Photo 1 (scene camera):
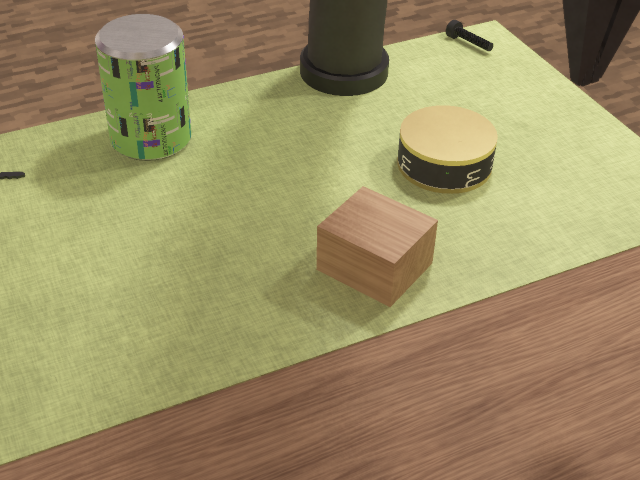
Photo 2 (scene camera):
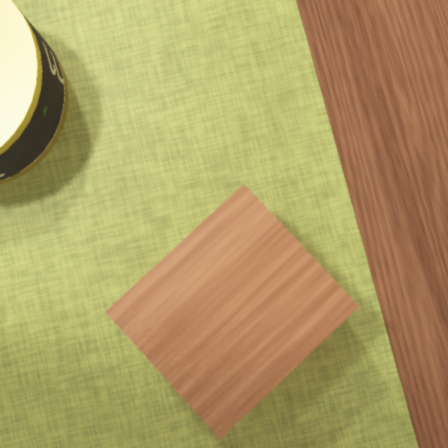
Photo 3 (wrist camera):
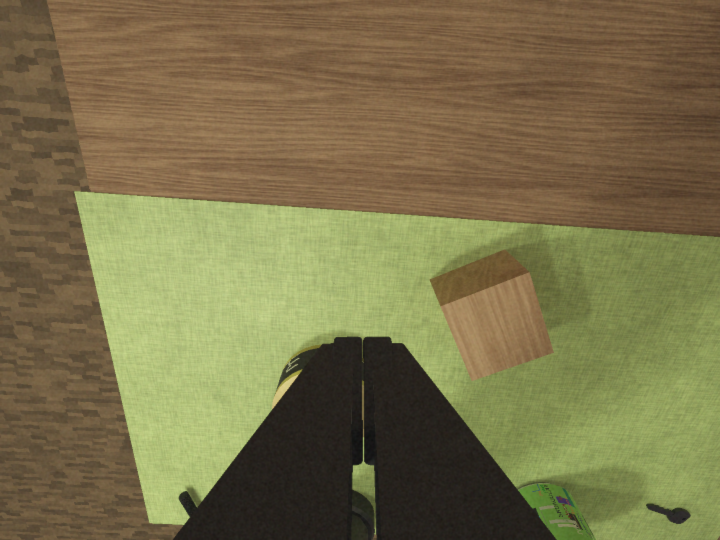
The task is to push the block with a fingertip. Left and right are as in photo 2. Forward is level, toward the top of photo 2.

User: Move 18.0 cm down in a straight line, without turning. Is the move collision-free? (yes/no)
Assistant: yes
